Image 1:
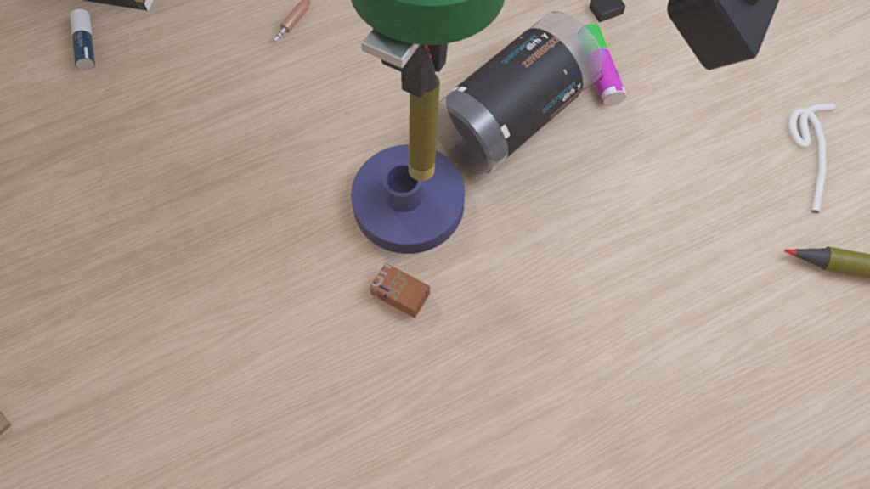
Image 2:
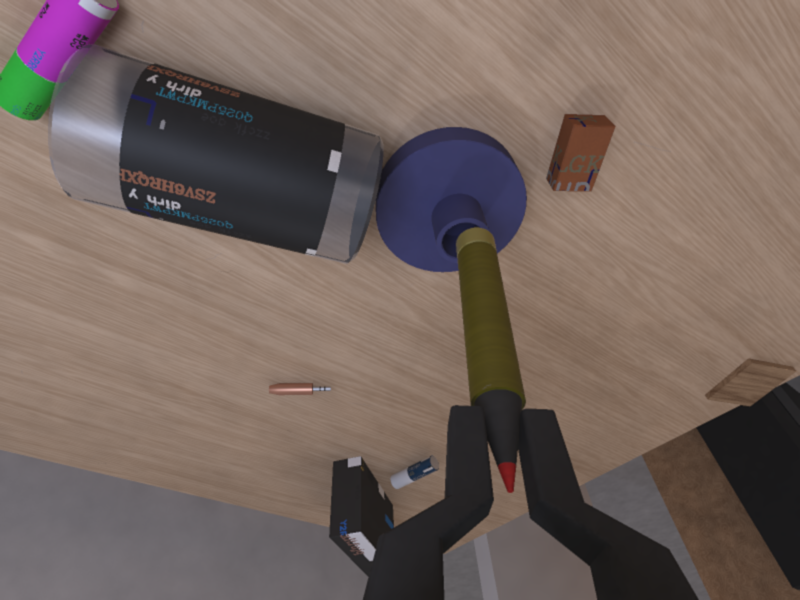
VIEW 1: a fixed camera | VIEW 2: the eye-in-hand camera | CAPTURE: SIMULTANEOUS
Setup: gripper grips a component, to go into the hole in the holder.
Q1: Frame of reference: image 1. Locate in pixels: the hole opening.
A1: (402, 178)
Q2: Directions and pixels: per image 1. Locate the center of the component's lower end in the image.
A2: (421, 170)
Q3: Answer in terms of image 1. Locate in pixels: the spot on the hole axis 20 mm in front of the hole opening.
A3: (401, 163)
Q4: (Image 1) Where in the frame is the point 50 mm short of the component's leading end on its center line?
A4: (423, 121)
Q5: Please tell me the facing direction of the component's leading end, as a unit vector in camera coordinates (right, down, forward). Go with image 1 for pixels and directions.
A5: [-0.04, 0.50, 0.86]
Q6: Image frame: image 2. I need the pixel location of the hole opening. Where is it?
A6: (463, 241)
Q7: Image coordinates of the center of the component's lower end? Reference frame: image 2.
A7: (475, 242)
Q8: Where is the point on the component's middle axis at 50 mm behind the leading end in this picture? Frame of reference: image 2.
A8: (486, 324)
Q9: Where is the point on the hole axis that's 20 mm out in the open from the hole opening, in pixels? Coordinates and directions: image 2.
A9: (470, 266)
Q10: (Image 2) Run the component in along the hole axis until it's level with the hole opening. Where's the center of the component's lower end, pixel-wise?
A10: (466, 215)
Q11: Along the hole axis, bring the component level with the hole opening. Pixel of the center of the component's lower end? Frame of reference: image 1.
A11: (422, 187)
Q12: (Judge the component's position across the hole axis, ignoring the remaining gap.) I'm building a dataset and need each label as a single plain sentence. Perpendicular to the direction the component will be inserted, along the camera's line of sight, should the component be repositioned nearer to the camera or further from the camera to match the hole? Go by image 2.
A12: It should be repositioned further from the camera.
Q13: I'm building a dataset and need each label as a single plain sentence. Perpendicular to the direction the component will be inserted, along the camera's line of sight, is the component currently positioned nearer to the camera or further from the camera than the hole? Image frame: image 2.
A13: It is positioned nearer to the camera.
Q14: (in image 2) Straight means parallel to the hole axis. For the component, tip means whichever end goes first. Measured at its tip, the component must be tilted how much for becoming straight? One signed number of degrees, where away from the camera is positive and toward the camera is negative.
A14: -2°
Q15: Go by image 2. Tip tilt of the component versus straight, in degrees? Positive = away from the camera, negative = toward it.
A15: +2°
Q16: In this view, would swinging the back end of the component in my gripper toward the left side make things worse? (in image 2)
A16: Yes
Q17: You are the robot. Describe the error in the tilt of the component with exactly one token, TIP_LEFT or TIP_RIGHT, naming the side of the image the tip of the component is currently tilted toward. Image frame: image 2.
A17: TIP_RIGHT
